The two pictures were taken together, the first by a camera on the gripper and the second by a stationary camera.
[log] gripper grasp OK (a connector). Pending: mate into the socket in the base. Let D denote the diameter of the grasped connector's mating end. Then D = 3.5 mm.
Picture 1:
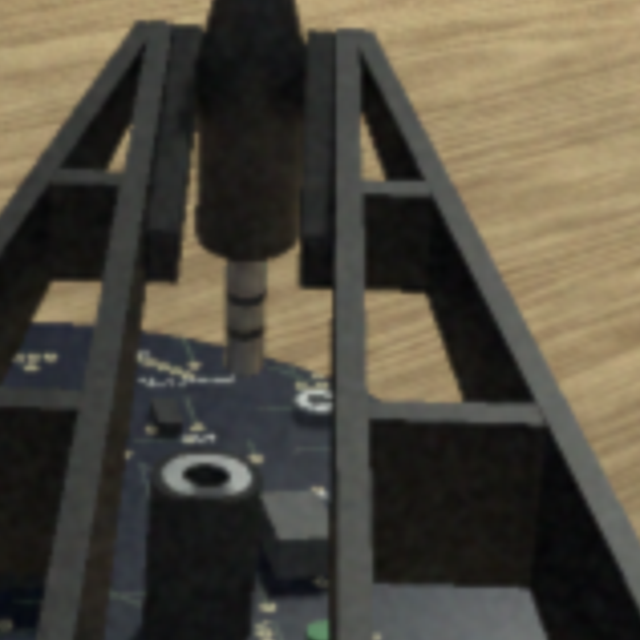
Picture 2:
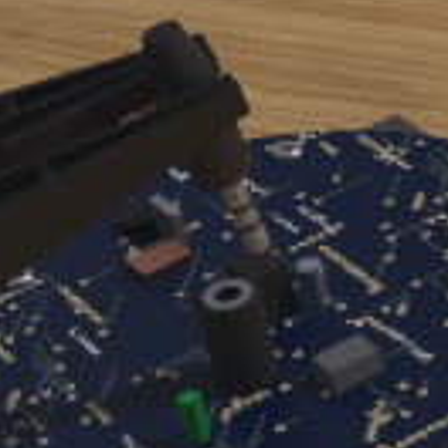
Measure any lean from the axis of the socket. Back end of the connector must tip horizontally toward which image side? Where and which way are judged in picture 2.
Right
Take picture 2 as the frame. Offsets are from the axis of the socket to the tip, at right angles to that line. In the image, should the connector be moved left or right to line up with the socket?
Left
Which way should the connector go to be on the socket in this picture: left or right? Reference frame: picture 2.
left
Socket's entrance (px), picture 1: (206, 475)
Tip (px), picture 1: (243, 369)
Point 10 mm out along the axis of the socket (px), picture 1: (213, 370)
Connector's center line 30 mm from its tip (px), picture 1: (252, 67)
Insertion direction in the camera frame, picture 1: [-0.08, 0.95, 0.31]
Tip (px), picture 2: (260, 248)
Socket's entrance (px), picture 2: (227, 294)
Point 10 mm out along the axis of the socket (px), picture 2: (214, 238)
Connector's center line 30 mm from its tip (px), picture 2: (183, 81)
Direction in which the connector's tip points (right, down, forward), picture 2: [0.28, 0.77, 0.57]
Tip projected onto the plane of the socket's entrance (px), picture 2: (269, 290)
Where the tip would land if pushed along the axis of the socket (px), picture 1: (238, 445)
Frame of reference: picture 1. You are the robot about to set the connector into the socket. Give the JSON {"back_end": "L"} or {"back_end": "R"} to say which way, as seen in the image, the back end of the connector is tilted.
{"back_end": "L"}
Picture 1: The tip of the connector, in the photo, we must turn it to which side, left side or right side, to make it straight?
left
